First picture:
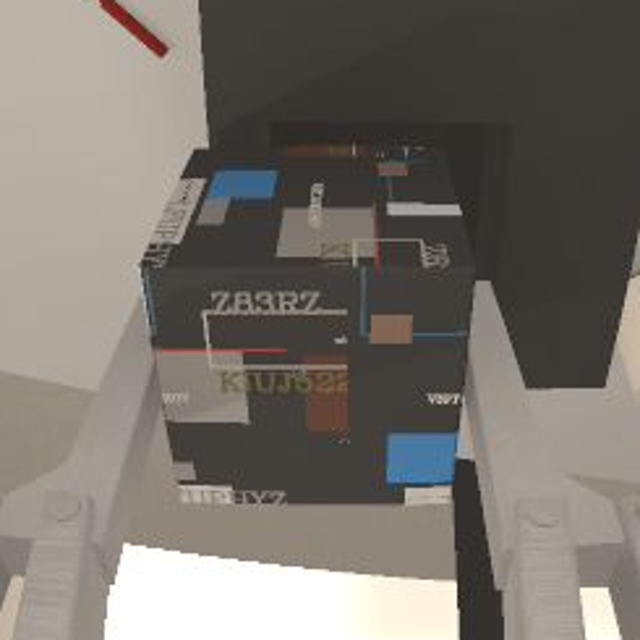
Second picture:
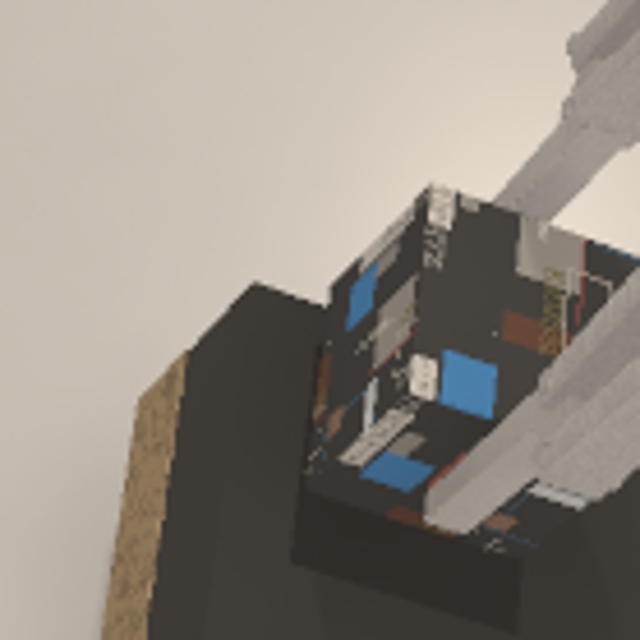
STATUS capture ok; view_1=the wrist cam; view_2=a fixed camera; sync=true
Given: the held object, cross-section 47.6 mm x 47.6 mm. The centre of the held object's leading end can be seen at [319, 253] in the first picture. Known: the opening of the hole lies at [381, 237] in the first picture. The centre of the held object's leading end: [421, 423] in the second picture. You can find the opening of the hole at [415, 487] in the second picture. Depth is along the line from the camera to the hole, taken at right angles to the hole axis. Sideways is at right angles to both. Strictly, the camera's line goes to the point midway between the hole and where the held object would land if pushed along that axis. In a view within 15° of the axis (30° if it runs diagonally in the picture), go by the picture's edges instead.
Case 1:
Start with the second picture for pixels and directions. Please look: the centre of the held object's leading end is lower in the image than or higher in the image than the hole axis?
higher
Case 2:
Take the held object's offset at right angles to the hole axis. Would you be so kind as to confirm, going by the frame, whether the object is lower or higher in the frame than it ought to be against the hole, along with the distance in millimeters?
Higher, 9.0 mm
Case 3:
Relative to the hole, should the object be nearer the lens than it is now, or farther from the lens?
Nearer
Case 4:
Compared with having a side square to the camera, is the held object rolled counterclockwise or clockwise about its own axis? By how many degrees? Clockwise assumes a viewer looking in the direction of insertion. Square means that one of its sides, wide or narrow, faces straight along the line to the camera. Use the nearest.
counterclockwise, 35 deg
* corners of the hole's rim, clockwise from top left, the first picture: [253, 122], [512, 124], [489, 336], [267, 337]
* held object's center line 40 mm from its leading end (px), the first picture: [311, 374]
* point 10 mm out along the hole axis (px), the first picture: [383, 261]
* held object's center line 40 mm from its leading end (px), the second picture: [514, 338]
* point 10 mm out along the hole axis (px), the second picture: [438, 468]
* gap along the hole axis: 3.7 mm
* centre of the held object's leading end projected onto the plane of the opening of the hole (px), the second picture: [413, 430]
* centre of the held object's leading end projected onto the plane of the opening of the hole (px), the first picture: [320, 245]
